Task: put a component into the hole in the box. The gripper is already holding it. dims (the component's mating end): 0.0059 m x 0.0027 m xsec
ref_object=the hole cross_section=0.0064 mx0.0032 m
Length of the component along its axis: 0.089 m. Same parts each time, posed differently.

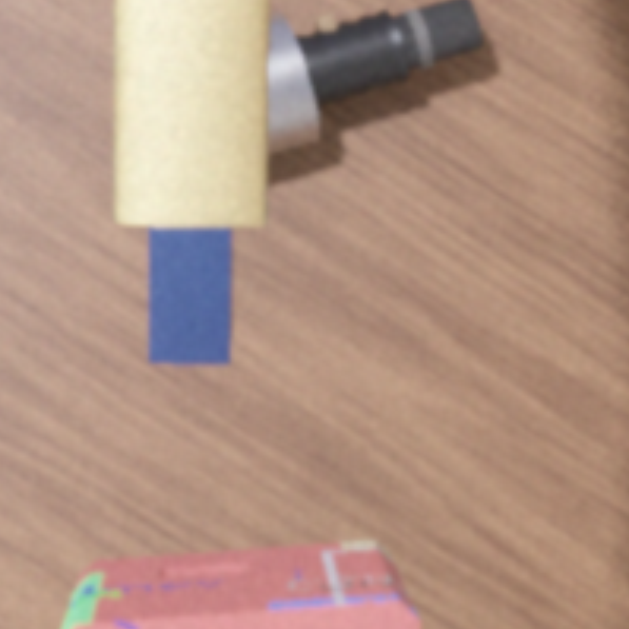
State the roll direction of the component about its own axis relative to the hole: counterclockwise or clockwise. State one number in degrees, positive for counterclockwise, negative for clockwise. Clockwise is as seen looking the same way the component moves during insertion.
0

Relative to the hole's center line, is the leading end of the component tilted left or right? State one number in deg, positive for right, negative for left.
-5

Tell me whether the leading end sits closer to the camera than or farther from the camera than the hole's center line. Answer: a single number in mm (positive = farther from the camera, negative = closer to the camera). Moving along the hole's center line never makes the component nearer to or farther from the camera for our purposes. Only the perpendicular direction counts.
4.3

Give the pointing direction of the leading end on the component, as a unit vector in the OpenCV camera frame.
[-0.03, 0.97, 0.23]

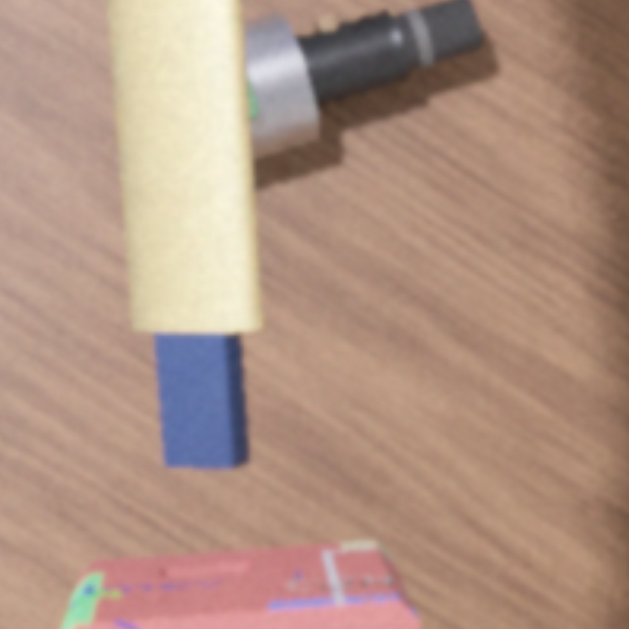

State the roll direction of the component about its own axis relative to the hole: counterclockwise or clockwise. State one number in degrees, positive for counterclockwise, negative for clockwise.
-31

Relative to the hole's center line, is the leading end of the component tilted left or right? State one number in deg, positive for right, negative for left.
0

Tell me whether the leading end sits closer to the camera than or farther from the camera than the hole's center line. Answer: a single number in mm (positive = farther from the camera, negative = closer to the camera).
3.4

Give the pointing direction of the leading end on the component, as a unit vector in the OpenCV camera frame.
[0.05, 0.98, 0.19]

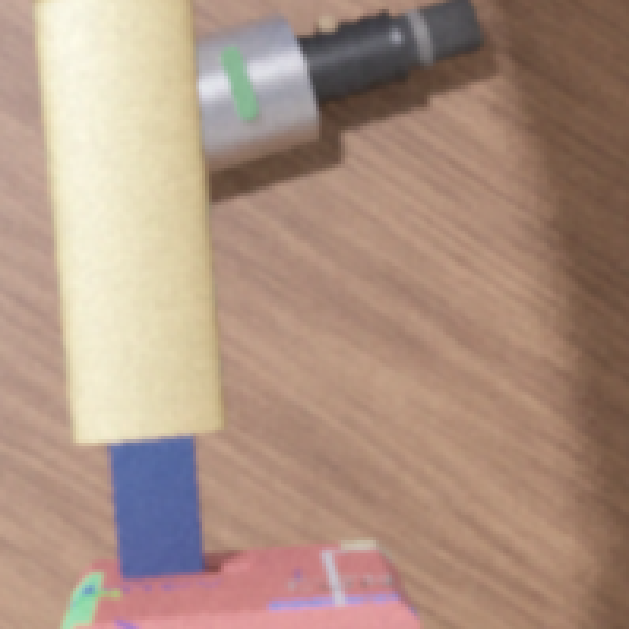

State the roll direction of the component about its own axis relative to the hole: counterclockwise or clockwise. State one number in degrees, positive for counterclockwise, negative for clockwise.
6

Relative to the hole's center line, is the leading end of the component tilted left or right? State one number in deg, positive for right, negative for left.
0

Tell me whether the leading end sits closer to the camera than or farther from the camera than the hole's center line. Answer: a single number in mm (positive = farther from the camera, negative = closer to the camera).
-1.3

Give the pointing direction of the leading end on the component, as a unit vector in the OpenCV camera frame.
[0.07, 0.98, 0.17]

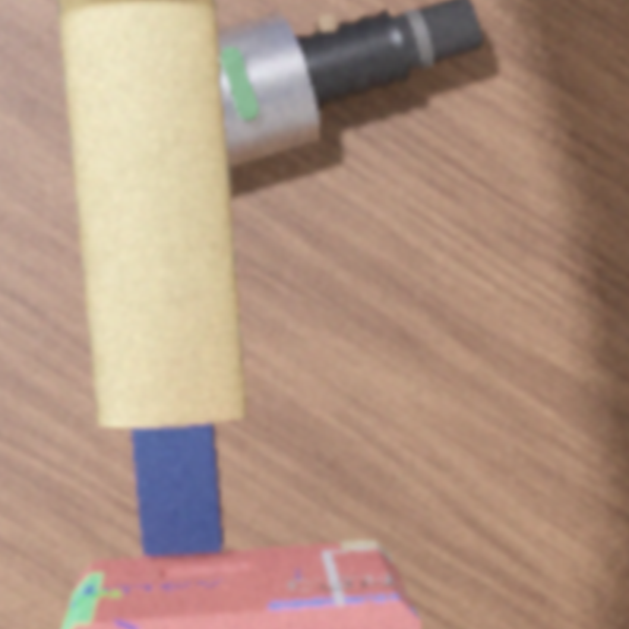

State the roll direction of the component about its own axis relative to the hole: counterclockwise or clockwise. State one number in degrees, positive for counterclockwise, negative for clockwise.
-4

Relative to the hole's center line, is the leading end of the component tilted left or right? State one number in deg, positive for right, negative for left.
0

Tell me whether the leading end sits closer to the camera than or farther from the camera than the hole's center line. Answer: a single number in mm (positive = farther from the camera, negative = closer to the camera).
5.8

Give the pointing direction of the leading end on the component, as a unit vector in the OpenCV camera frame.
[0.05, 0.95, 0.31]

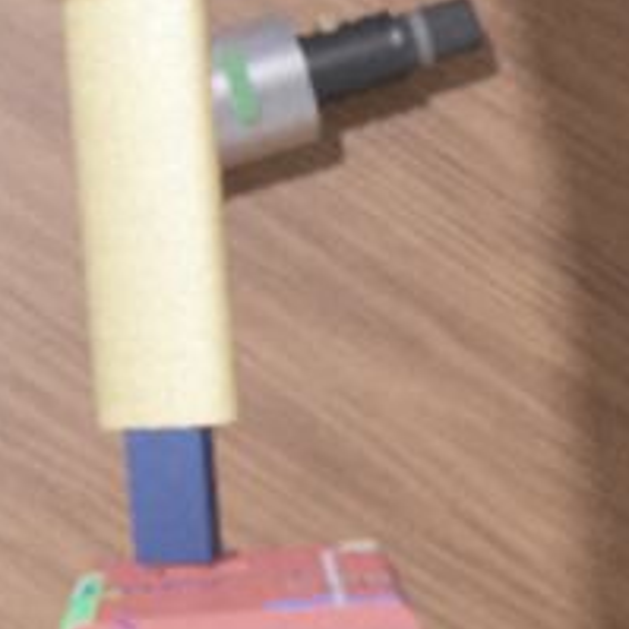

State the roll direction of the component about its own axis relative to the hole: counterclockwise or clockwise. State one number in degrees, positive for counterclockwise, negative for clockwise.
-21

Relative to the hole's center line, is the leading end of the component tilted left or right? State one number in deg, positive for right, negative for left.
0

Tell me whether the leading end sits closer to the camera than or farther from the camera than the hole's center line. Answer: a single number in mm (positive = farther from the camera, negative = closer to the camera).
2.2

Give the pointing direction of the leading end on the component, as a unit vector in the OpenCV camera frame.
[0.07, 0.99, 0.12]

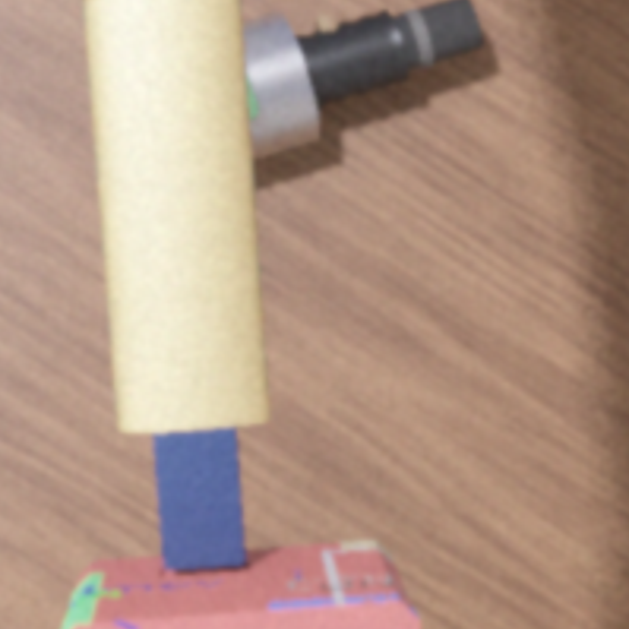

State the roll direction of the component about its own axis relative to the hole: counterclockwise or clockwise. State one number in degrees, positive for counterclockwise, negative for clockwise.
0

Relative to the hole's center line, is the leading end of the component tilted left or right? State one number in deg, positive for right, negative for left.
0

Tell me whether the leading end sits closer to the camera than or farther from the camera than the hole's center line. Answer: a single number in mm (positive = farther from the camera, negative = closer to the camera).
0.0

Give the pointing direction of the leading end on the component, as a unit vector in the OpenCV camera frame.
[0.06, 0.99, 0.16]

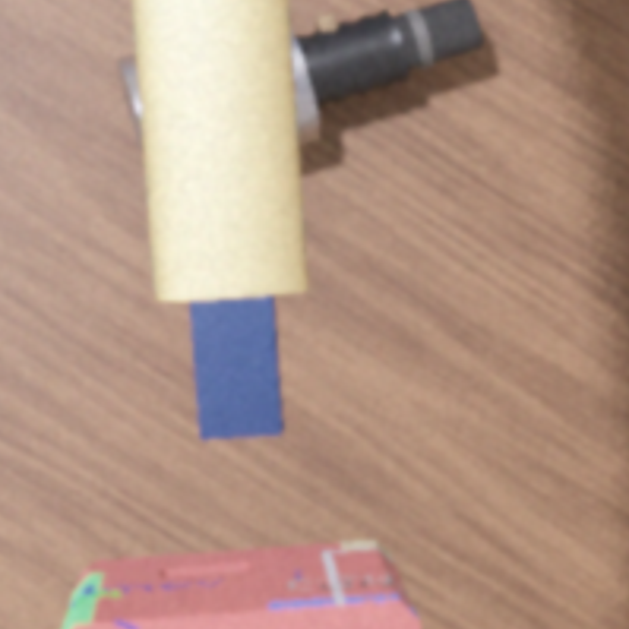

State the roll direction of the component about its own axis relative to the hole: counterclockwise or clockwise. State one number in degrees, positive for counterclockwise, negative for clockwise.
-3

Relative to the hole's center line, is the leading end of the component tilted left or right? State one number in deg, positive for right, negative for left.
0

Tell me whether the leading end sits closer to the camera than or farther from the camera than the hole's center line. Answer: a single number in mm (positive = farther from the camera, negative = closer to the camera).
0.1

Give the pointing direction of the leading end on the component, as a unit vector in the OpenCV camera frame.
[0.06, 0.99, 0.16]
